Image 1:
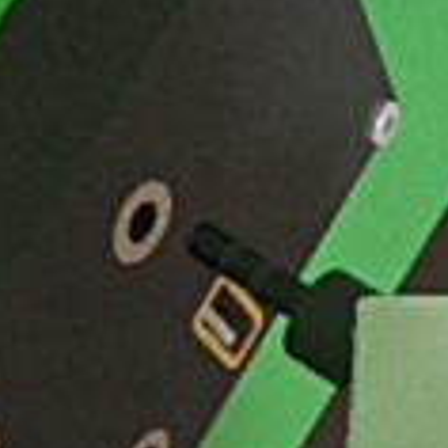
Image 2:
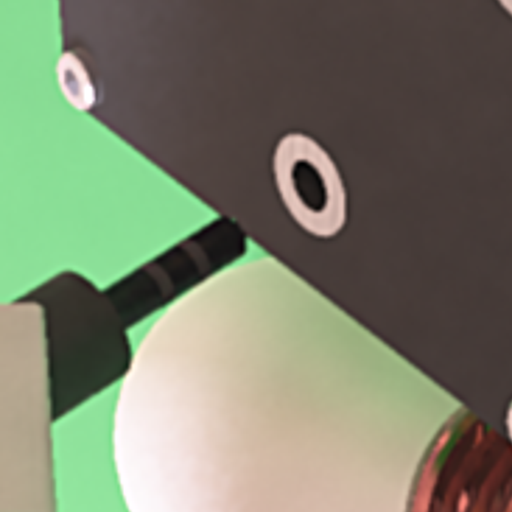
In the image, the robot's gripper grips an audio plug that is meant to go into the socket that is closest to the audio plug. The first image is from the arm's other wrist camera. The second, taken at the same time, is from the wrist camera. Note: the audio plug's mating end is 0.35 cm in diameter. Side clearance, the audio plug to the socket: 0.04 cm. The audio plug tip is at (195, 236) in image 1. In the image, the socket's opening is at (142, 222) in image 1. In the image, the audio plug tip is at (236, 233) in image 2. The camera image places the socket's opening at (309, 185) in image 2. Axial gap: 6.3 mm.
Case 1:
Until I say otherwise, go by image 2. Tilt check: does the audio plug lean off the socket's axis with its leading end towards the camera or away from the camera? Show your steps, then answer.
Leading end at (236, 233)
10 mm back along its center line: (133, 297)
If it were straight, that would be at (123, 286)
The difference has a component of 3.8 px towards the camera
At about 5.8 px/mm, that's 3.8 / 5.8 = 0.7 mm
Its rear end leans asin(0.7 / 10) = 4° that way, so its leading end points away from the camera
=> Away
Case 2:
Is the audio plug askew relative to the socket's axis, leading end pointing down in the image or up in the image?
Up
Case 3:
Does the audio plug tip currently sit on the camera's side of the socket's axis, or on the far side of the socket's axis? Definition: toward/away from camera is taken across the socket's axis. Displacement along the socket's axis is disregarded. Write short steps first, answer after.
Image 2: leading end at (236, 233), socket at (309, 185)
Image 1: leading end at (195, 236), socket at (142, 222)
Let g be the gap along the axis, d the offset away from image 2's camera, and s the offset downward in image 2
s ≈ 0.8 mm
In image 2 it looks 6.2 mm out along the axis: 0.85 g + 0.52 d = 6.2
In image 1 it looks -0.9 mm across the axis (down is positive): -0.86 d + 0.51 s = -0.9
Solving: g = 6.4 mm, d = 1.5 mm
=> Far side
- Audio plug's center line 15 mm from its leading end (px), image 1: (326, 319)
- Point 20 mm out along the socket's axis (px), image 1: (328, 310)
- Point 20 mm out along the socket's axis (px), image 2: (83, 292)
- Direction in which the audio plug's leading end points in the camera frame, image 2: [0.80, -0.51, 0.31]
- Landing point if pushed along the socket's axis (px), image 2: (304, 200)
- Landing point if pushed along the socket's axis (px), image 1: (138, 209)
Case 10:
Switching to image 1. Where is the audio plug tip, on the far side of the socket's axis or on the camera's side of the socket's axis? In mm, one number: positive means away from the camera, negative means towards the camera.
-1.5
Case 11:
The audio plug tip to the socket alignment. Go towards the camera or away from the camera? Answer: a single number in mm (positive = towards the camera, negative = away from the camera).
-1.5
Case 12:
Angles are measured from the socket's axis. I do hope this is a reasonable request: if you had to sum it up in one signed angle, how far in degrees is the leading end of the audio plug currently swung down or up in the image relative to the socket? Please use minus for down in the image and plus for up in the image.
+6°
